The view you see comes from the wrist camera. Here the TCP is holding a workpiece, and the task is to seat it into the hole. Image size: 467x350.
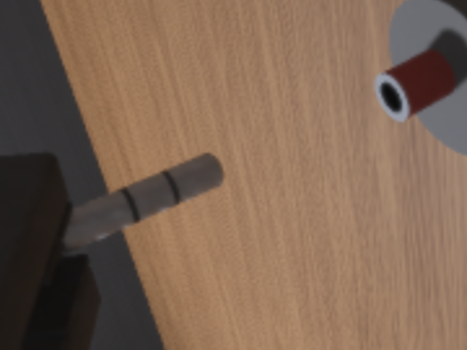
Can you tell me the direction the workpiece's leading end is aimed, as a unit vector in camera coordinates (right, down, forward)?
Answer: [0.84, -0.36, 0.40]
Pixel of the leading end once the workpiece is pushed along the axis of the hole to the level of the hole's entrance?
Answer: (389, 77)
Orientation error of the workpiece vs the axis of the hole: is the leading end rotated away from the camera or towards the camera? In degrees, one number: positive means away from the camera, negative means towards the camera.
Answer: 1.3
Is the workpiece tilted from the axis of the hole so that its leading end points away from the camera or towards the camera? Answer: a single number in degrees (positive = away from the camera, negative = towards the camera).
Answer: 1.3
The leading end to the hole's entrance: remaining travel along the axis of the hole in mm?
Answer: 38.7 mm
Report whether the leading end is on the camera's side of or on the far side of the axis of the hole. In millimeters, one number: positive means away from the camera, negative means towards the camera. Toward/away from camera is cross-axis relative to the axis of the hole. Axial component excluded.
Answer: -3.0
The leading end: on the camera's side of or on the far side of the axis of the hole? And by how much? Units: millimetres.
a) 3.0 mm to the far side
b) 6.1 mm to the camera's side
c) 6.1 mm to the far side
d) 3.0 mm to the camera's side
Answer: d
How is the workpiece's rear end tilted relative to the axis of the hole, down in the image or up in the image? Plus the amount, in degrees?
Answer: 4.4 degrees up
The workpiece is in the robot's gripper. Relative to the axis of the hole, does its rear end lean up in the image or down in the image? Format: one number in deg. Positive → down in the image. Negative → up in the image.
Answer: -4.4
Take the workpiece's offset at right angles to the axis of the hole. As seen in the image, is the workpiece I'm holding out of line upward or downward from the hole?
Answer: upward
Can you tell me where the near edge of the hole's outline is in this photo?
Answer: (399, 93)
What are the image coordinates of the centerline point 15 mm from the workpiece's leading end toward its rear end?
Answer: (139, 201)
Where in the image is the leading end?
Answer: (218, 167)
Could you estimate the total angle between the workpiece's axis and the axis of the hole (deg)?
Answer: 4.6
